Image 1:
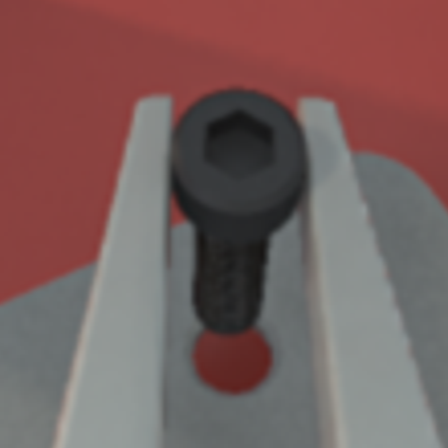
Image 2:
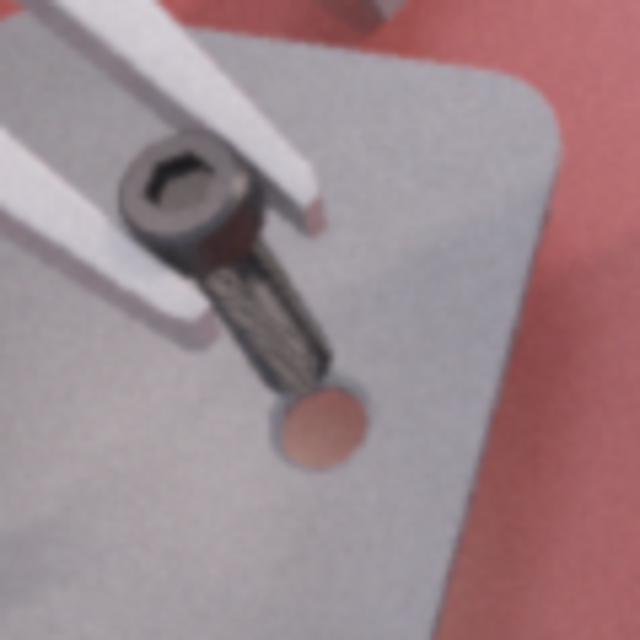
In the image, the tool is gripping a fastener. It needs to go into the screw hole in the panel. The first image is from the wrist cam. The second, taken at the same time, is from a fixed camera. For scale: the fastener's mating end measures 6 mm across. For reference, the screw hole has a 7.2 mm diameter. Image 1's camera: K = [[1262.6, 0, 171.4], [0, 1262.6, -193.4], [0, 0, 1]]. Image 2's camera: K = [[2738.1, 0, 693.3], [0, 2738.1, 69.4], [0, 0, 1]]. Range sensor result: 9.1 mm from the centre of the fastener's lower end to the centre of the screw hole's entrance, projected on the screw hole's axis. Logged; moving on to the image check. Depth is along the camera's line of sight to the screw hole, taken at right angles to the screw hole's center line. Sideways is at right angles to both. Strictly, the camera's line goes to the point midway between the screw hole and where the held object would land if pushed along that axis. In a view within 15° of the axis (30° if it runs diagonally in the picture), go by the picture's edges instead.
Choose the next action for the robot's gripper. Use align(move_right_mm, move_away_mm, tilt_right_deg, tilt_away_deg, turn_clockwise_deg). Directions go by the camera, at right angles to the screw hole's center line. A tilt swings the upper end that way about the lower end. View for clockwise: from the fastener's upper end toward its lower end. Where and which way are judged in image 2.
align(-0.5, -0.9, 3, -7, 0)
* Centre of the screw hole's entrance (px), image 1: (232, 349)
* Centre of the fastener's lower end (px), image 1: (227, 302)
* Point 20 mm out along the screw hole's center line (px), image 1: (240, 221)
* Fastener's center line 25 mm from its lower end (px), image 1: (238, 155)
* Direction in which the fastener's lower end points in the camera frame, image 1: [0.00, 0.69, 0.73]
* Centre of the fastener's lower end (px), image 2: (297, 363)
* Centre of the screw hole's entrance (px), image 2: (321, 421)
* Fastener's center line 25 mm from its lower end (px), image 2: (186, 194)
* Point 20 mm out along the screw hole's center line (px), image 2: (264, 316)
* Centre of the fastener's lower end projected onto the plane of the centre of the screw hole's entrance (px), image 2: (322, 410)
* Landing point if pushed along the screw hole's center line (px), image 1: (224, 356)
